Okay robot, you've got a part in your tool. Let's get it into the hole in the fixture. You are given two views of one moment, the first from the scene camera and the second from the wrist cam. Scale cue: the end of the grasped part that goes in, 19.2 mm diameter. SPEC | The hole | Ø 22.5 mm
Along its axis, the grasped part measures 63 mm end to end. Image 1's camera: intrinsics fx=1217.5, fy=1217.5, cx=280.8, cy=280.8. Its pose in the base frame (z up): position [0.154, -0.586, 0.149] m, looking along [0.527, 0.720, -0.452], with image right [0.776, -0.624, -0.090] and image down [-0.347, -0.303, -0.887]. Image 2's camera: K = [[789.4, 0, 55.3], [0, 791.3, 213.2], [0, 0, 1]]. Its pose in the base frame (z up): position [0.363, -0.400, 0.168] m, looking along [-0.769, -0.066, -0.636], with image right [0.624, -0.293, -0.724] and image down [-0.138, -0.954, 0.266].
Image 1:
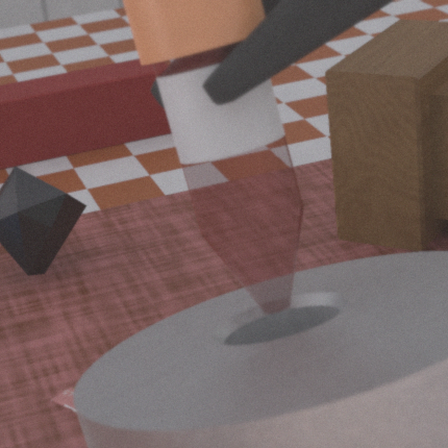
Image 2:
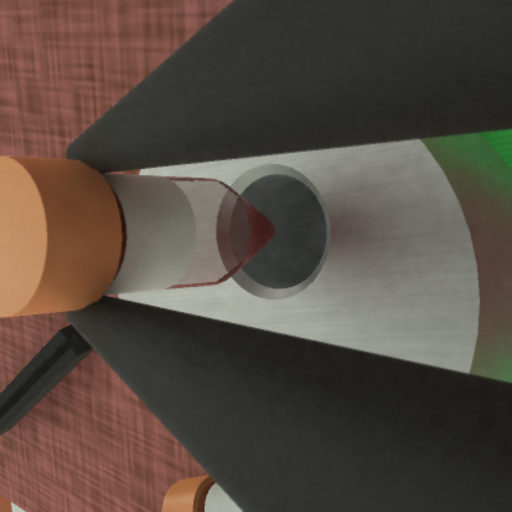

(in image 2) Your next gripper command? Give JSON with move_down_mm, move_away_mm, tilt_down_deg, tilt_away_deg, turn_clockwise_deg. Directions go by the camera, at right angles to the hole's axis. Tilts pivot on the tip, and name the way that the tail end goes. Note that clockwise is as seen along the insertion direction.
{"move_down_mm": 0.3, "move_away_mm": 0.1, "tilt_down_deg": 0, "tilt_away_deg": 0, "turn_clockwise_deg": 0}
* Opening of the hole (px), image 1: (279, 317)
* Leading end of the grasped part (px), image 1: (277, 309)
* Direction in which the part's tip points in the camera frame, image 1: [0.25, 0.94, 0.24]
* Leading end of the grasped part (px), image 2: (264, 230)
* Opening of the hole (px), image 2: (269, 231)
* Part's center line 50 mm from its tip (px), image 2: (66, 234)
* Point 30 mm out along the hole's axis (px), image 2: (163, 234)
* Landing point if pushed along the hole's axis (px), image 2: (269, 230)
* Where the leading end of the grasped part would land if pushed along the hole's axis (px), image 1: (279, 317)
